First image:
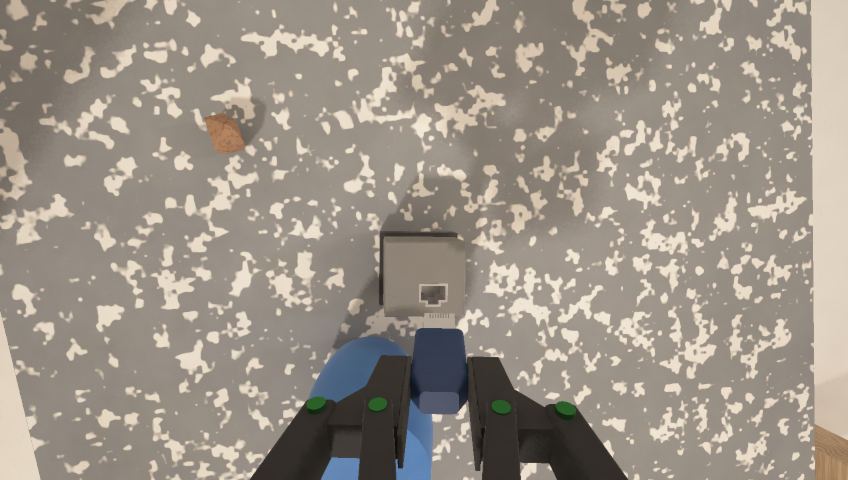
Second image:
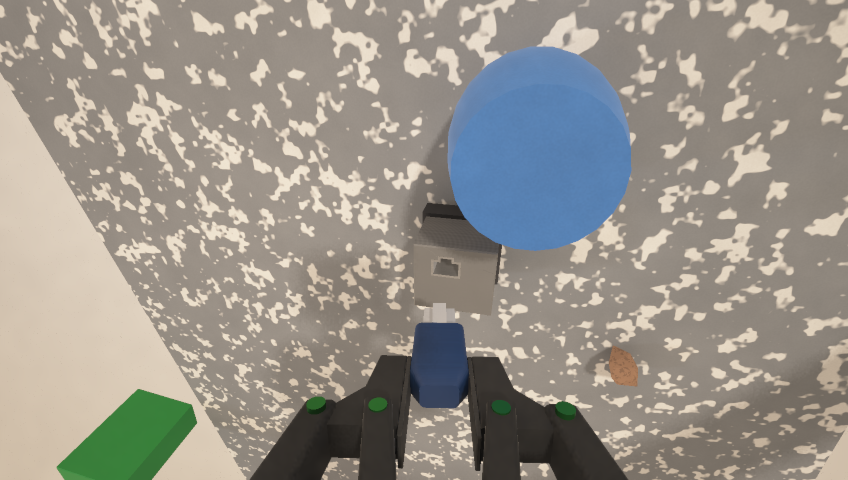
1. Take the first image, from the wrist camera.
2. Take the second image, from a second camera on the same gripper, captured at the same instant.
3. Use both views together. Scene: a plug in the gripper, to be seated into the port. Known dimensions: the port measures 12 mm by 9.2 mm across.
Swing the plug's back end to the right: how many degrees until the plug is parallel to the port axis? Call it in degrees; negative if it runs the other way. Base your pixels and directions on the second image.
-7
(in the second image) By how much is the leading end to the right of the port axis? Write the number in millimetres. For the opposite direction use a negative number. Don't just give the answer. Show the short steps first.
Leading end at (439, 315), port at (445, 269)
Gap along the axis ≈ 36.1 mm
Pushed straight in, it lands at (452, 265)
Its miss has a component of 5.8 px to the right
Scale that way ≈ 2.12 px/mm
Offset = 5.8 / 2.12 = 2.7 mm
Answer: 2.7
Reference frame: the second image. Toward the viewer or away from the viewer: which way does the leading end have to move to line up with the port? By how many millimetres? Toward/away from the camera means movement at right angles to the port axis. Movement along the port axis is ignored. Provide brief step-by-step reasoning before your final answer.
The second image: leading end at (439, 315), port at (445, 269)
The first image: leading end at (439, 320), port at (433, 293)
Let g be the gap along the axis, d the offset away from the second image's camera, and s the offset to the right in the second image
s ≈ 2.7 mm
In the second image it looks 18.0 mm out along the axis: 0.57 g + 0.82 d - 0.01 s = 18.0
In the first image it looks 10.1 mm out along the axis: 0.27 g - 0.67 d - 0.69 s = 10.1
Solving: g = 36.3 mm, d = -3.2 mm
Answer: 3.2 mm away
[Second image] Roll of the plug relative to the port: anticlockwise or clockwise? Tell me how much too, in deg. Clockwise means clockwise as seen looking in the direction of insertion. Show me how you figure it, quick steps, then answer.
Across its leading end, its midline runs from (424, 315) to (454, 315)
Matched to the port, that would run from (424, 314) to (454, 316)
So it's rolled about 2° anticlockwise
Answer: 2° anticlockwise
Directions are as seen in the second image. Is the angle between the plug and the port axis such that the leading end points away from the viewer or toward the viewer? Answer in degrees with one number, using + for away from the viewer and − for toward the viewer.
14
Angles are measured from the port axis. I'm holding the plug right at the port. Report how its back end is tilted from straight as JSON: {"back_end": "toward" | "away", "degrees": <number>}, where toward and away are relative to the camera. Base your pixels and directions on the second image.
{"back_end": "toward", "degrees": 14}
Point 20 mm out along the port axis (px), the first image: (440, 303)
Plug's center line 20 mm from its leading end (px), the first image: (439, 349)
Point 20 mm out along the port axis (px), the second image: (438, 294)
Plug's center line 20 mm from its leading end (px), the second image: (439, 344)
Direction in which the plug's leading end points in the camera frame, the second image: [0.04, -0.30, 0.95]
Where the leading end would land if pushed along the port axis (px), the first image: (426, 298)
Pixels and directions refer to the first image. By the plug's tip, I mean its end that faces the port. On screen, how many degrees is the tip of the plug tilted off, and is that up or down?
12°, up
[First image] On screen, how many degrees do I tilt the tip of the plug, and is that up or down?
12°, down
